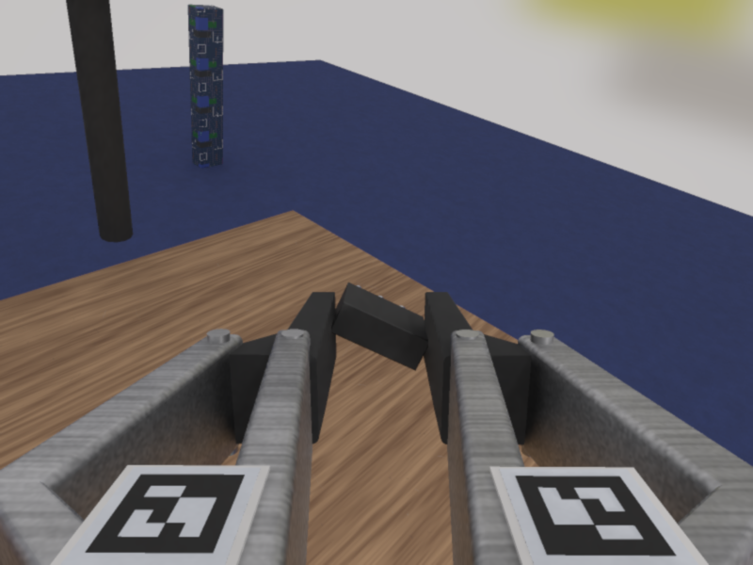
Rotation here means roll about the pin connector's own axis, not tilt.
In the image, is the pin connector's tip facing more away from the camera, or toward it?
Away
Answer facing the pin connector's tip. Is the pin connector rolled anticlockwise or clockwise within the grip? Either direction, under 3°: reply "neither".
Anticlockwise
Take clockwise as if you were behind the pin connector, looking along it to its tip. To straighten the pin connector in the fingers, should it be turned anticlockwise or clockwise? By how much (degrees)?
Anticlockwise, 25.5°
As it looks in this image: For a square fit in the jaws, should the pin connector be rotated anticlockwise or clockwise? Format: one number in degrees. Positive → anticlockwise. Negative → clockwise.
25.5
